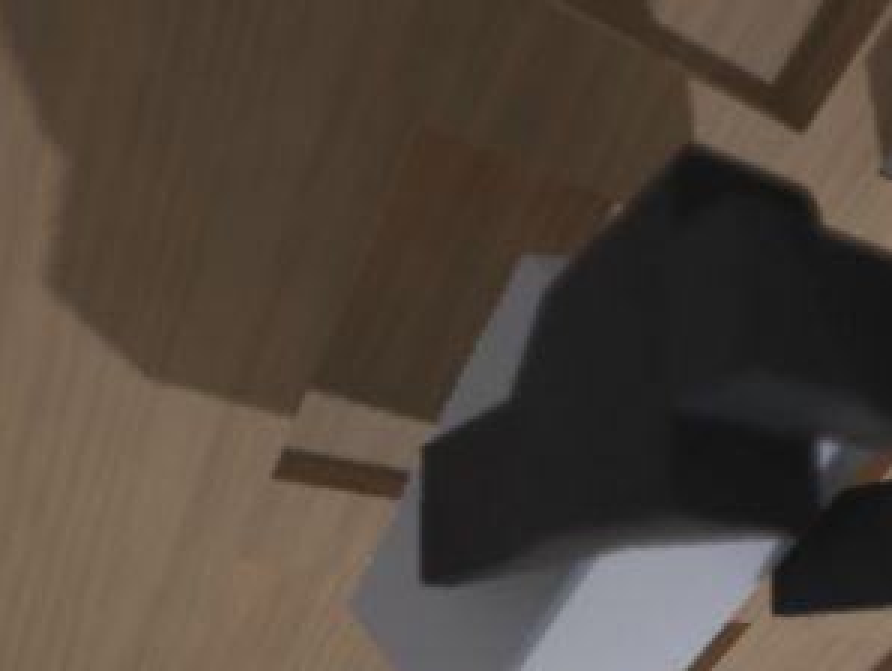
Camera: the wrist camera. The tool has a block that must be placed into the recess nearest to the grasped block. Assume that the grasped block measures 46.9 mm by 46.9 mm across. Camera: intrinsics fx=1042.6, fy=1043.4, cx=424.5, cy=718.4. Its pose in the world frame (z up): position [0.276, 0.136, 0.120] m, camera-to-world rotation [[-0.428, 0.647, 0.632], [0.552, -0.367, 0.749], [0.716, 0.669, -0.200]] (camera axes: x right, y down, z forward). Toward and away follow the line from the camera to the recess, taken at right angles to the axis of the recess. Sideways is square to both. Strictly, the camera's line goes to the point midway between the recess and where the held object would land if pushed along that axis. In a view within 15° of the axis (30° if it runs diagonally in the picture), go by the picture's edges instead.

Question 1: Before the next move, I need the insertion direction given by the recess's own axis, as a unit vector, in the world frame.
[0.00, 0.52, -0.85]

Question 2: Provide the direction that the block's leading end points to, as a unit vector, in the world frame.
[-0.01, 0.24, -0.97]

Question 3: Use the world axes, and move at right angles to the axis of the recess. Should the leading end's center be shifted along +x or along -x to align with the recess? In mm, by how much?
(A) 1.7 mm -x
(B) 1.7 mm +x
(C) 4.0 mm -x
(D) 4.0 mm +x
B

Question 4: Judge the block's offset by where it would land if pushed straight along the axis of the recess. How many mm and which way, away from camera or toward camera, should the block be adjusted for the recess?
0.9 mm away from the camera.

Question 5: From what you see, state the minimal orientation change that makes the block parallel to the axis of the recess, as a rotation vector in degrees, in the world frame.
[18, 0, 0]

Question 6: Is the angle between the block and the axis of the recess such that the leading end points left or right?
Left

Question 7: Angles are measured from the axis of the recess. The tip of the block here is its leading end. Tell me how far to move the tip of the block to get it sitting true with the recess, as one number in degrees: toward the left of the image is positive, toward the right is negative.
-9°

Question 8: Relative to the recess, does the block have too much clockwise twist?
No.

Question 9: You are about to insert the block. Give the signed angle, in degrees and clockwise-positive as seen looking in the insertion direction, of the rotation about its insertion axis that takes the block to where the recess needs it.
+2°

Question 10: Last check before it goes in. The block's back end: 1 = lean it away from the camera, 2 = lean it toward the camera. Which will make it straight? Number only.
2

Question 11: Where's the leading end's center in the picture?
[557, 438]

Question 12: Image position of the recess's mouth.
[496, 365]

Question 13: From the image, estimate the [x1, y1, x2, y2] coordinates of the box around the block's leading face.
[351, 257, 763, 595]

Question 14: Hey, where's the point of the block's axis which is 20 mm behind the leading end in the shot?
[661, 549]

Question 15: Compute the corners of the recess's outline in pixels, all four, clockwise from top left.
[421, 123], [729, 247], [546, 526], [270, 479]

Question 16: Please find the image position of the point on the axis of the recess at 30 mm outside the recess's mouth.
[588, 510]

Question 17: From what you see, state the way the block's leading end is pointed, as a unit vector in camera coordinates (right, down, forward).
[-0.56, -0.74, 0.37]

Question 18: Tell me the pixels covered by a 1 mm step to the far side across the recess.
5.8

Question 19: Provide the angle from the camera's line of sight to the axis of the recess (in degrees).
41 deg

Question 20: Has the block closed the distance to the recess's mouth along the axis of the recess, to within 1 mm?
No

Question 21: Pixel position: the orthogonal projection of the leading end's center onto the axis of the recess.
[550, 449]

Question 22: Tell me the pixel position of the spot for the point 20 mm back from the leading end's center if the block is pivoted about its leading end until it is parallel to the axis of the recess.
[627, 547]

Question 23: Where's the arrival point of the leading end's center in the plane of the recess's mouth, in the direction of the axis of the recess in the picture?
[502, 354]
